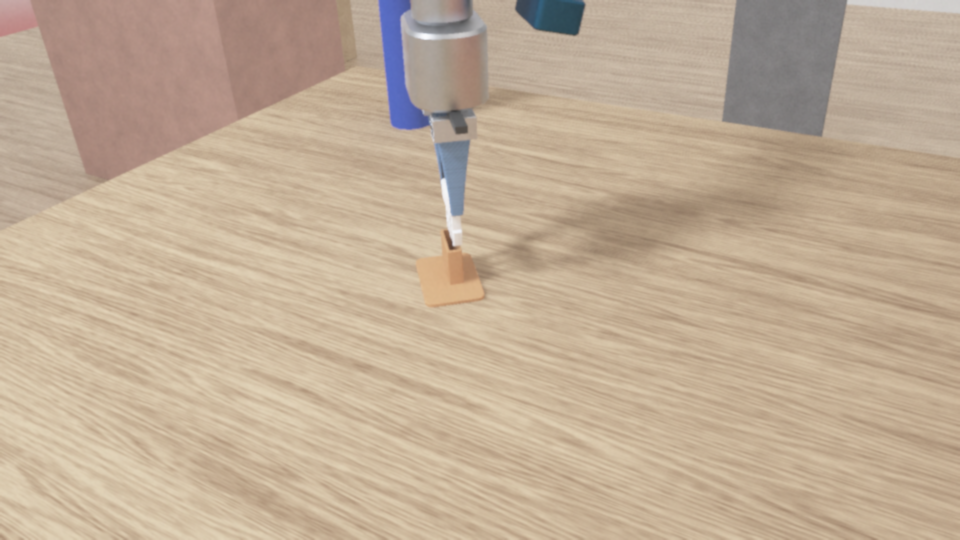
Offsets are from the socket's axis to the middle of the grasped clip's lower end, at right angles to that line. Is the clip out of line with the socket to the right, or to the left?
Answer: right

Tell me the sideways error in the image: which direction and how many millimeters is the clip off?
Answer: Right, 4 mm
